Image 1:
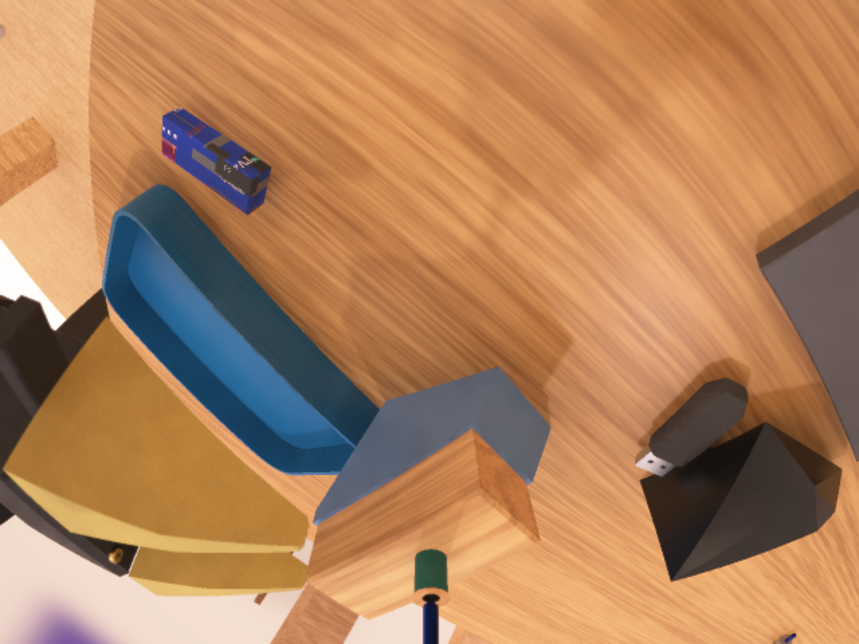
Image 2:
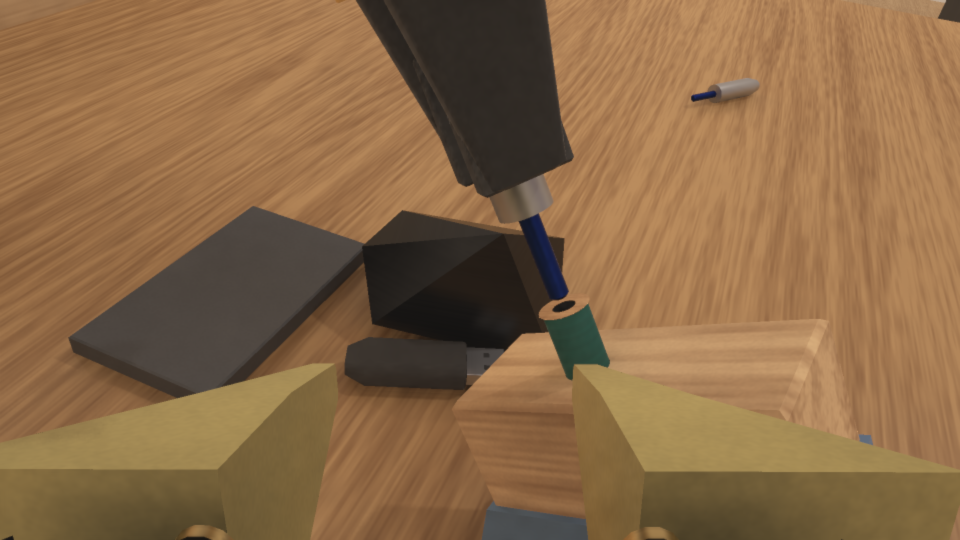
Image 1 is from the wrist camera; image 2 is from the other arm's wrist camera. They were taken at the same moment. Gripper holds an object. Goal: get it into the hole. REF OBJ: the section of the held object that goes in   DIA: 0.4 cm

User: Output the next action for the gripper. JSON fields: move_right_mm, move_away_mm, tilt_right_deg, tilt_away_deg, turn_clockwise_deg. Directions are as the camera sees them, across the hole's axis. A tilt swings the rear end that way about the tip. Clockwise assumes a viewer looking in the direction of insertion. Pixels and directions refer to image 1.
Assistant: {"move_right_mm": 0.1, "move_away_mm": 0.1, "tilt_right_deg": 0, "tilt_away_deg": 0, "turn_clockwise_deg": 0}
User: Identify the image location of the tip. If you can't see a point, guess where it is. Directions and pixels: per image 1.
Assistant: (430, 604)
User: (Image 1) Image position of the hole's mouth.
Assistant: (431, 598)
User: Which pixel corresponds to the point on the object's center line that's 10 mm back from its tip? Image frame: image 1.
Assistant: (430, 636)
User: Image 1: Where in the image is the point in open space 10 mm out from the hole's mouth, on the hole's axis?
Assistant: (431, 629)
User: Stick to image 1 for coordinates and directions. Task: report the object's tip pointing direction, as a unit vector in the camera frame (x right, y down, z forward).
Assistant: [0.00, -0.37, 0.93]
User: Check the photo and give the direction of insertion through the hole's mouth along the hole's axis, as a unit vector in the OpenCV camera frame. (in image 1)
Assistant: [0.00, -0.37, 0.93]
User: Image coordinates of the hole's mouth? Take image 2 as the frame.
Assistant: (564, 306)
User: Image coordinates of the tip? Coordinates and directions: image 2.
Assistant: (559, 297)
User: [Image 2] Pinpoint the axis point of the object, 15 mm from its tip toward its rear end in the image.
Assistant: (532, 225)
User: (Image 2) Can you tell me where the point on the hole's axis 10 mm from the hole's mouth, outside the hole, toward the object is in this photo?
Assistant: (546, 259)
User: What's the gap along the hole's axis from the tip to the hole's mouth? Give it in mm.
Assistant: 2 mm
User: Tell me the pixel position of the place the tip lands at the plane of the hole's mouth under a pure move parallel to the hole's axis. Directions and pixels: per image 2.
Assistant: (563, 306)
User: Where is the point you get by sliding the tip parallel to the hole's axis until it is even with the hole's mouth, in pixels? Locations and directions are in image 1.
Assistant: (430, 598)
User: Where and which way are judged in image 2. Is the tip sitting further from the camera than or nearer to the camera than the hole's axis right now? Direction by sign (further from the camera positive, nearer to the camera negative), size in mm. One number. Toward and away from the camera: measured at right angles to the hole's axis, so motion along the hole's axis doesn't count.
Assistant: 0
